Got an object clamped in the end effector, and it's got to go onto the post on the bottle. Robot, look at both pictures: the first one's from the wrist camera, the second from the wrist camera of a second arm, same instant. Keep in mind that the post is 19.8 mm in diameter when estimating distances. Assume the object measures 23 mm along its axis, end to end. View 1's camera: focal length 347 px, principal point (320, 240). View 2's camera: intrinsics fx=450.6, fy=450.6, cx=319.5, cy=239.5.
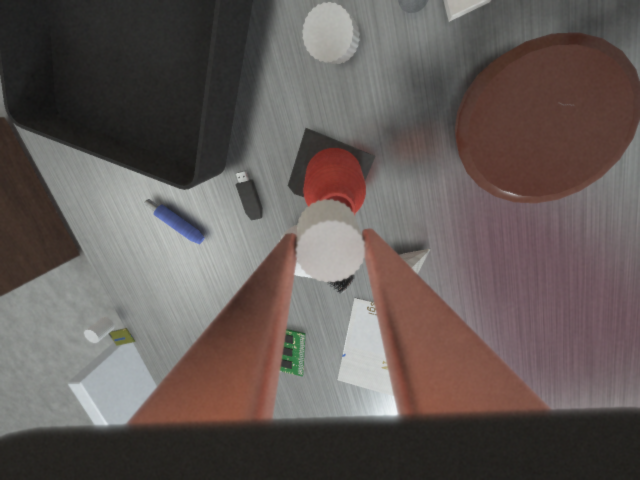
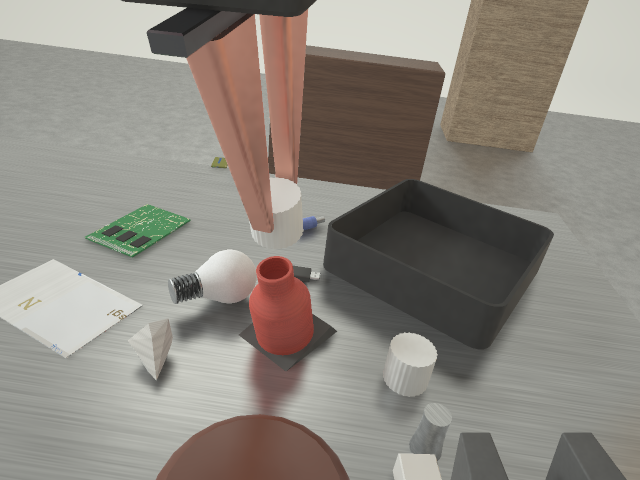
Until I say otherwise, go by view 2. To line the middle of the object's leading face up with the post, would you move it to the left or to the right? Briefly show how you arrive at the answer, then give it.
Leading end at (277, 230), post at (274, 268)
Gap along the axis ≈ 23.7 mm
Pushed straight on, it lands at (282, 263)
Its miss has a component of 8.8 px to the right
Scale that way ≈ 1.88 px/mm
Offset = 8.8 / 1.88 = 4.7 mm
So: Left

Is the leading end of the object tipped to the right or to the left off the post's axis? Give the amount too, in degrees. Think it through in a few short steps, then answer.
Leading end at (277, 230)
20 mm back along its center line: (274, 200)
If it were straight, that would be at (272, 198)
The difference has a component of 1.0 px to the right
At about 2.13 px/mm, that's 1.0 / 2.13 = 0.5 mm
Its tail end leans asin(0.5 / 20) = 1° that way, so its leading end points to the left
So: 1 deg left

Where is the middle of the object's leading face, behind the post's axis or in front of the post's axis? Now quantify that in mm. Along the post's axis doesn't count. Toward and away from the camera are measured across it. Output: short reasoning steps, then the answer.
View 2: leading end at (277, 230), post at (274, 268)
View 1: leading end at (327, 227), post at (336, 210)
Let g be the gap along the axis, d the offset away from view 2's camera, and s the offset to the right in view 2
s ≈ 4.7 mm
In view 2 it looks 18.5 mm out along the axis: 0.71 g + 0.71 d - 0.01 s = 18.5
In view 1 it looks -4.4 mm across the axis (right is positive): -0.89 d - 0.45 s = -4.4
Solving: g = 23.6 mm, d = 2.6 mm
So: 2.6 mm behind

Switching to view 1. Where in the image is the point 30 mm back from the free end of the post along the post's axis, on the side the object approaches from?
(338, 240)

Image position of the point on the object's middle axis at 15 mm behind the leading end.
(329, 242)

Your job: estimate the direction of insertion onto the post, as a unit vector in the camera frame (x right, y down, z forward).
[0.01, -0.48, 0.88]

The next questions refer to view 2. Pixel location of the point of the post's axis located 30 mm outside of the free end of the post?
(267, 225)

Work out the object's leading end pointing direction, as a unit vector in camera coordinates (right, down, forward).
[0.01, 0.69, 0.72]

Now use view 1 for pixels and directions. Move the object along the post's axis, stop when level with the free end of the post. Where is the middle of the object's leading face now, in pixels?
(326, 206)

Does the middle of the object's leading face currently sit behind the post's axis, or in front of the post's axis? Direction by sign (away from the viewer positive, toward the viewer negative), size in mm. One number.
-2.9

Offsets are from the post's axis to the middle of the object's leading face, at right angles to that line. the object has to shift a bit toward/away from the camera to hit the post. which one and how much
away, 2.9 mm
